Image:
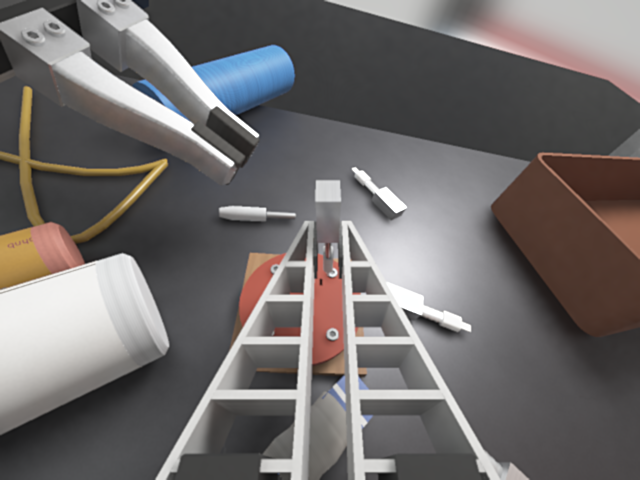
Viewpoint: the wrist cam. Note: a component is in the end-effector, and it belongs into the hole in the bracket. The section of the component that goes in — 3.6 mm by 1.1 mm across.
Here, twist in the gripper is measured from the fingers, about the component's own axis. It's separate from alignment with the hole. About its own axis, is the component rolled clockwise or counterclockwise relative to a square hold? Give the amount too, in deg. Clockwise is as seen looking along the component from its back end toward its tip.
Hard to tell from this view: somewhere between 9° clockwise and 30° counterclockwise. A closer look or another angle would help.

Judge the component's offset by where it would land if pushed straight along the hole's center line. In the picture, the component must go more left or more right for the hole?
More left

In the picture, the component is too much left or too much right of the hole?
Too much right

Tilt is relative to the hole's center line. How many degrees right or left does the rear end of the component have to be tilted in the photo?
7° right.

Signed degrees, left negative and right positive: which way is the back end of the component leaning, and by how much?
-7°

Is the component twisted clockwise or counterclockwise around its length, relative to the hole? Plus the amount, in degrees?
Unclear from this view: somewhere between 17° clockwise and 22° counterclockwise. I'd look again from closer, or from another side.

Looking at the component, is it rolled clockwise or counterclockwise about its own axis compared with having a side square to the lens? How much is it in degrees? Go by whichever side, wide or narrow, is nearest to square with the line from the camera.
Unclear from this view: probably between 26° clockwise and 13° counterclockwise. A closer look or another angle would help.

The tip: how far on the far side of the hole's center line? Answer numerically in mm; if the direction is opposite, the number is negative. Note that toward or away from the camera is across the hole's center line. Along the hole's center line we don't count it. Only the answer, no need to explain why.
1
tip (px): [328, 272]
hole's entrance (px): [321, 282]
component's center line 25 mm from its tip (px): [328, 239]
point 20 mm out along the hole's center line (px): [325, 260]
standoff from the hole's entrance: 9 mm
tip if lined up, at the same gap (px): [322, 273]
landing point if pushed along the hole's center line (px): [326, 282]
